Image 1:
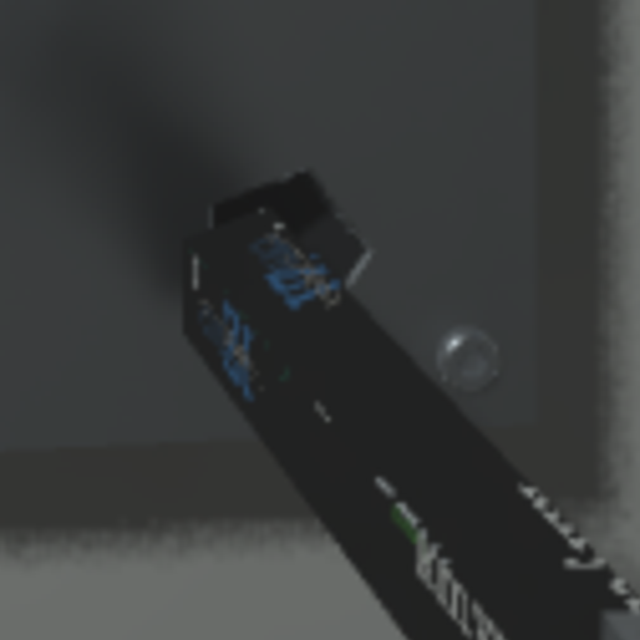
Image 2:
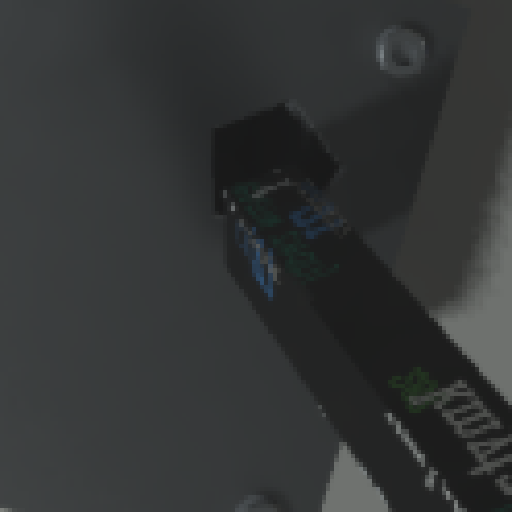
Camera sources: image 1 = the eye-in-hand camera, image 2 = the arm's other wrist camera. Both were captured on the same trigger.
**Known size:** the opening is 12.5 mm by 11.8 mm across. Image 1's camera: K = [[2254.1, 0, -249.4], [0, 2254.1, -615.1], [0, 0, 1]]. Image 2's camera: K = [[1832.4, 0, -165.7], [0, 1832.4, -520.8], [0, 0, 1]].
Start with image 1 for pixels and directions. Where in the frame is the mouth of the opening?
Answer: (284, 255)

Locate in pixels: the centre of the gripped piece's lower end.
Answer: (243, 281)

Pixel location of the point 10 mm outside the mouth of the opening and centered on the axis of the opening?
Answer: (329, 311)

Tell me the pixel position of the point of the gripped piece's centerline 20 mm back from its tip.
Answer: (345, 402)

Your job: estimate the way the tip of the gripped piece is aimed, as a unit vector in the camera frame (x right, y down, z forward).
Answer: [-0.11, 0.00, 0.99]

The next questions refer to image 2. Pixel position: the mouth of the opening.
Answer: (271, 170)

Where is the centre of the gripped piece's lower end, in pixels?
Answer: (275, 224)

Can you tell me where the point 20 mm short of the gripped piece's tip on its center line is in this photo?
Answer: (347, 316)

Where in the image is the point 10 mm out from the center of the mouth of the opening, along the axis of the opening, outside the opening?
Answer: (305, 213)

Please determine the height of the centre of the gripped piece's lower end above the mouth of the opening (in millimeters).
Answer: 2.5 mm

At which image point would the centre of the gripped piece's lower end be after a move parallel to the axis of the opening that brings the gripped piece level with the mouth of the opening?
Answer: (267, 213)

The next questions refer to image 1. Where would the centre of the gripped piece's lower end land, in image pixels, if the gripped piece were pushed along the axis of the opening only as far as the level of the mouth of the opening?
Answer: (233, 267)

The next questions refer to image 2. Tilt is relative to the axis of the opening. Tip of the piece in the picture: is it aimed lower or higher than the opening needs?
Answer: lower

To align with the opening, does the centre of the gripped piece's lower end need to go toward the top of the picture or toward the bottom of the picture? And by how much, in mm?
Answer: Up, 4.0 mm

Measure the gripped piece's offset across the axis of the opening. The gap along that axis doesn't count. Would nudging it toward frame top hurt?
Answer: No

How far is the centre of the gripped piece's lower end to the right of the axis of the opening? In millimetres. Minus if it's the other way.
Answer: -0.4
